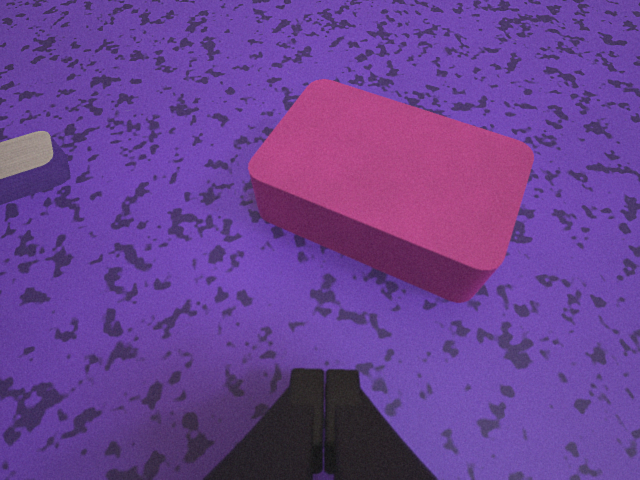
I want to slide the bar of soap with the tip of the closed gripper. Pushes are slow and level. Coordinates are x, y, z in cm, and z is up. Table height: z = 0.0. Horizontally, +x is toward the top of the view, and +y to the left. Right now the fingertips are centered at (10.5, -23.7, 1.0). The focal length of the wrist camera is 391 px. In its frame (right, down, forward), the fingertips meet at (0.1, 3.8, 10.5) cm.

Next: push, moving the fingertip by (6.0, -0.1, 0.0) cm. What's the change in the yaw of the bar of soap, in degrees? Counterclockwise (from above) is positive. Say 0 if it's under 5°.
-17
